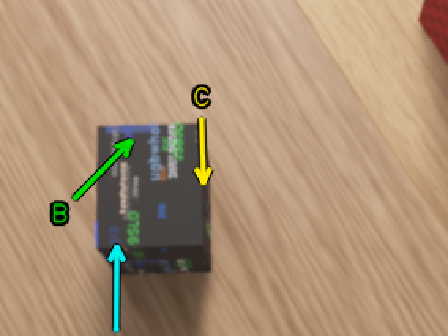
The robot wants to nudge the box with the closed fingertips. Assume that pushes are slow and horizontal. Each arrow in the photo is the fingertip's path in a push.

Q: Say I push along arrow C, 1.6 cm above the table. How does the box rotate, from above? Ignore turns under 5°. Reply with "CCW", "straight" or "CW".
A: CW

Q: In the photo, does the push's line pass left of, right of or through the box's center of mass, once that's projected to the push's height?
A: Right of it

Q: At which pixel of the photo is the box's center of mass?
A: [157, 202]

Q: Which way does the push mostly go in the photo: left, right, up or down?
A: down

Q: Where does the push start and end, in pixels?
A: From [201, 119] to [203, 182]
